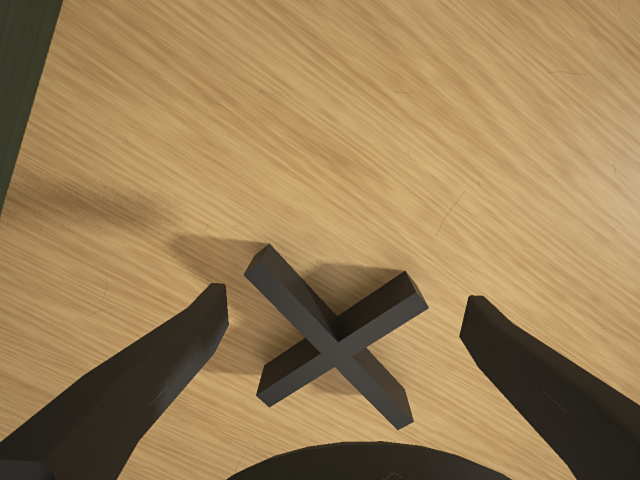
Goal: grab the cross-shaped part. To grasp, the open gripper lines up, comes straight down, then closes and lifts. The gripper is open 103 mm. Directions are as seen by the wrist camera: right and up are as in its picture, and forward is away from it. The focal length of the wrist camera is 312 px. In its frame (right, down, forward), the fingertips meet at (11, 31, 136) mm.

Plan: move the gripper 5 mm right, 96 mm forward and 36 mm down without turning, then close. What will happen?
It's held firmly, and lifts cleanly.
